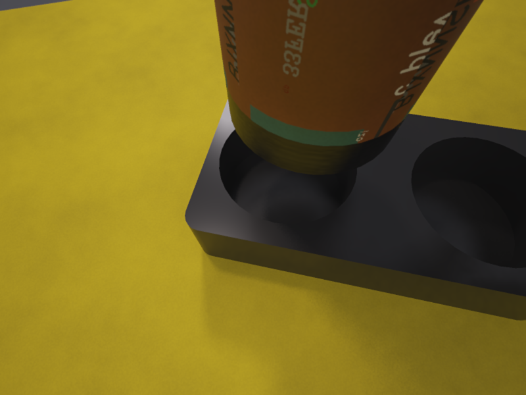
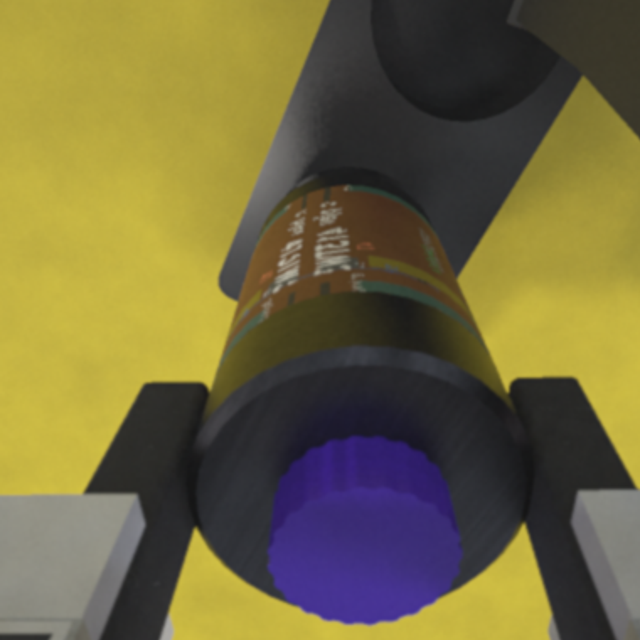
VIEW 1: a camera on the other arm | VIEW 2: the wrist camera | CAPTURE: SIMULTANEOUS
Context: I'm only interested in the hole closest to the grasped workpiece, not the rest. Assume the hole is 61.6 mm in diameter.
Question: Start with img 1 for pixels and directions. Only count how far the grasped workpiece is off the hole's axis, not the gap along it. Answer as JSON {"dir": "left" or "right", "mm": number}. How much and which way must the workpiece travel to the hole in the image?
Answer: {"dir": "left", "mm": 6.2}
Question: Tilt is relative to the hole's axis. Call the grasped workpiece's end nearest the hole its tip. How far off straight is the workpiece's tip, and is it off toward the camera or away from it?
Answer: 2°, away from the camera
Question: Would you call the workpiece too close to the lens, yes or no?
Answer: No
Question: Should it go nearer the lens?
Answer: Yes
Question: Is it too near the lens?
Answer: No
